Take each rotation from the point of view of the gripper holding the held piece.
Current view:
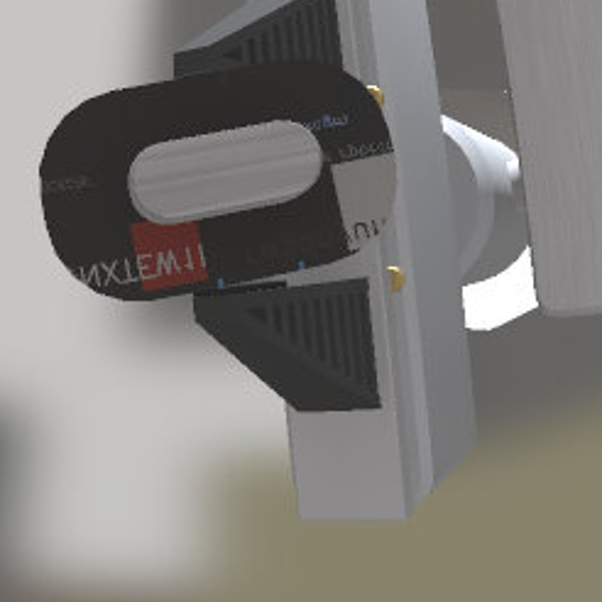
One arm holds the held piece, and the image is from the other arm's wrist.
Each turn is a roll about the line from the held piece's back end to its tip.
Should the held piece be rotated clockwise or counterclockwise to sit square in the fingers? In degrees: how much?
counterclockwise, 7 degrees
